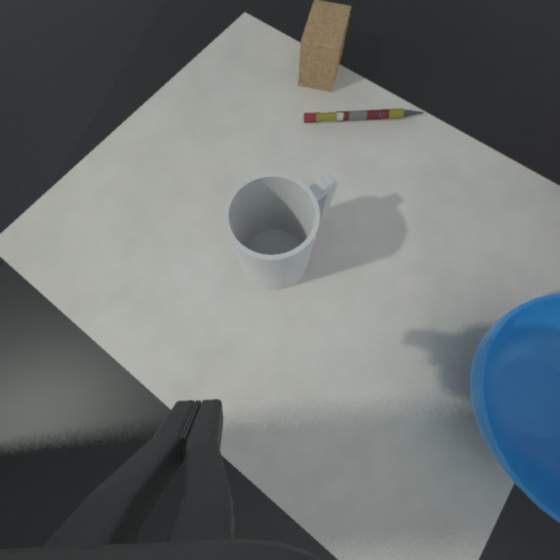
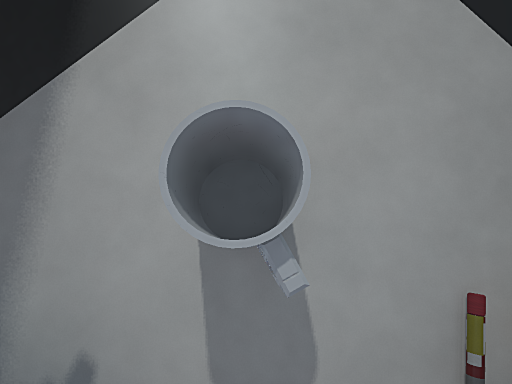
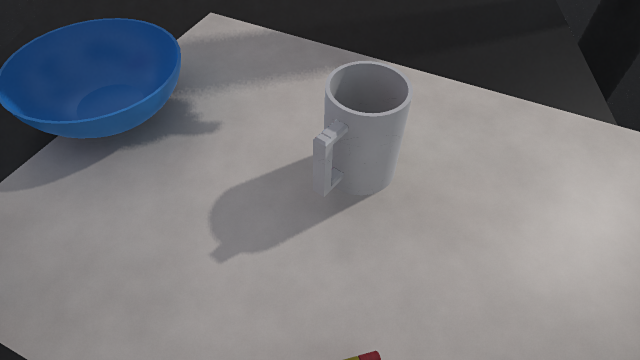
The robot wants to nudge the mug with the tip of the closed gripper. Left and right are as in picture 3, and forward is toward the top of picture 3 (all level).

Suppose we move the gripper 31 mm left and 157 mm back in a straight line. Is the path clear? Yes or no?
Yes
